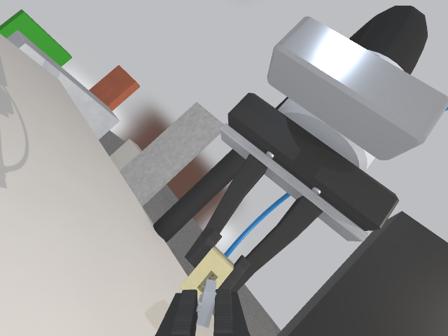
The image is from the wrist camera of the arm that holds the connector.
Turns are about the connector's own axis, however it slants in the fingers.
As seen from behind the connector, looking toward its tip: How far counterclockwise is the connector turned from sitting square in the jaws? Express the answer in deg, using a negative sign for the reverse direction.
-15
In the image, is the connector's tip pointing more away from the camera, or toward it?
away
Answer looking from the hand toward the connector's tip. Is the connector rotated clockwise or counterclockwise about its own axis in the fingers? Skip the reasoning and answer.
clockwise
